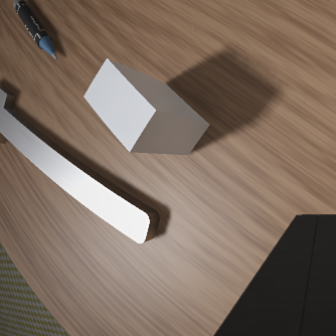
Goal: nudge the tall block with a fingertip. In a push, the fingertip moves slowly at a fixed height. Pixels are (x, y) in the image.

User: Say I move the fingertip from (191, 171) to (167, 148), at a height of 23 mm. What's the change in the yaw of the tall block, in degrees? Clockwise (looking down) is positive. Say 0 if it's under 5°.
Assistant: 11
